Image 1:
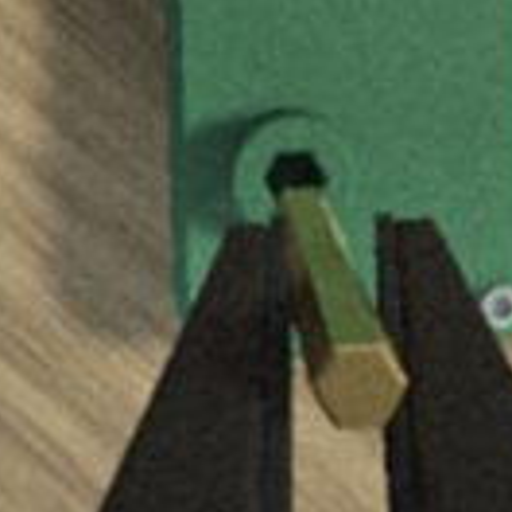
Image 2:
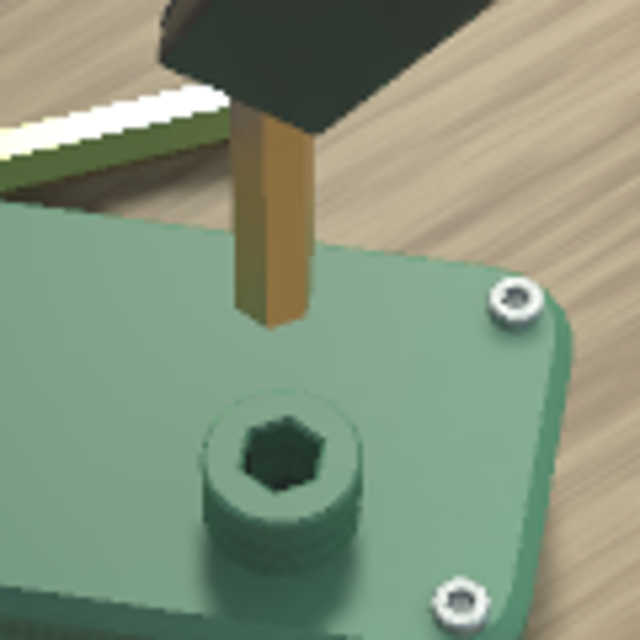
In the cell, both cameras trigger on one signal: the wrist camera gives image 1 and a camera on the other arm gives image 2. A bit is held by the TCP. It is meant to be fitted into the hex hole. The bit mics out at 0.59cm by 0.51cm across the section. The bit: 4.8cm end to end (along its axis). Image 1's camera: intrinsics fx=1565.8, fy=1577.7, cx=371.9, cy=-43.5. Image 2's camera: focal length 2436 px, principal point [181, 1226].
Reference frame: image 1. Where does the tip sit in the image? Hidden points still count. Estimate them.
[299, 216]
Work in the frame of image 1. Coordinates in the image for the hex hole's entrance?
[293, 180]
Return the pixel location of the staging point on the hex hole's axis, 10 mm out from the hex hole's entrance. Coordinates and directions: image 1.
[299, 201]
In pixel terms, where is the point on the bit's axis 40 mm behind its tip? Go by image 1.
[345, 347]
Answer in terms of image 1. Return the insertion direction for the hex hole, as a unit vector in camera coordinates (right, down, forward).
[-0.11, -0.06, 0.99]
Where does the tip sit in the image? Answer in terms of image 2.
[274, 299]
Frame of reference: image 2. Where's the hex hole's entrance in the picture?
[282, 455]
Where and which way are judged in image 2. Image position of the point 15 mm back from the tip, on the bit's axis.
[272, 143]
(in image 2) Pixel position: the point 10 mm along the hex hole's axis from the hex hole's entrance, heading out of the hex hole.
[282, 372]
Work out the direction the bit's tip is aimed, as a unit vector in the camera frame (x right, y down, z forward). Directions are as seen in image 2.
[0.04, 0.33, 0.94]
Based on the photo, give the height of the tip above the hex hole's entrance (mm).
19 mm
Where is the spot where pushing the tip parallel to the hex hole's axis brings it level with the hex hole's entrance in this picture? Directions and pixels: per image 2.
[274, 459]
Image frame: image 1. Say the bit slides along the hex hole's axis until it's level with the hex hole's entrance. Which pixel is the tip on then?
[288, 176]
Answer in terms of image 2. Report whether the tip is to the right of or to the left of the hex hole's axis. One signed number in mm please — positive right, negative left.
-1
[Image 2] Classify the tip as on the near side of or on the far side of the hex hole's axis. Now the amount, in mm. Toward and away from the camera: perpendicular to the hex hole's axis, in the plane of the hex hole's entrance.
0 mm
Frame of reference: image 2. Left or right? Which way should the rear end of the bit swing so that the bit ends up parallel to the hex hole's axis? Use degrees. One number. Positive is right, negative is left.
0
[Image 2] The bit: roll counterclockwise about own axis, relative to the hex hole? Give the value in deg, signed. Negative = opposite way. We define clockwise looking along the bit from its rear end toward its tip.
0
